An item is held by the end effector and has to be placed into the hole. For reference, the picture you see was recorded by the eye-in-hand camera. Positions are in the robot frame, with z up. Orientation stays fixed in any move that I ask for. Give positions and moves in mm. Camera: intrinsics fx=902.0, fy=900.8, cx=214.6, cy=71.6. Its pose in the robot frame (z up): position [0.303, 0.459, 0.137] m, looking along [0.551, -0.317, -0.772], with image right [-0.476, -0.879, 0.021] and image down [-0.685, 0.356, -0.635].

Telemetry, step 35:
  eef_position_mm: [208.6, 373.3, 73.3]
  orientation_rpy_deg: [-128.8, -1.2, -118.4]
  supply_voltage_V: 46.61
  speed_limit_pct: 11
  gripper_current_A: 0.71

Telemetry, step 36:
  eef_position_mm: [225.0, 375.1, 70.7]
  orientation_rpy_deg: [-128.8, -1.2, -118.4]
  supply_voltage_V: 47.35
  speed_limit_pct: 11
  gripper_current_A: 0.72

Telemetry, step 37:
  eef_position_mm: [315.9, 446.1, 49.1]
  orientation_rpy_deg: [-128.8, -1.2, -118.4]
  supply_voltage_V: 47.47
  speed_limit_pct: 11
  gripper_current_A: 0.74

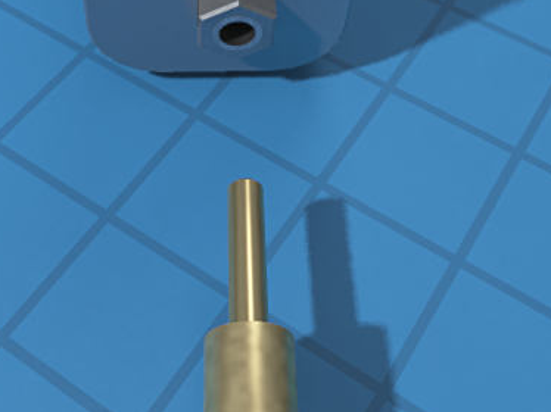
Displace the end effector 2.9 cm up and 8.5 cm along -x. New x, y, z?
[230.9, 446.1, 78.1]
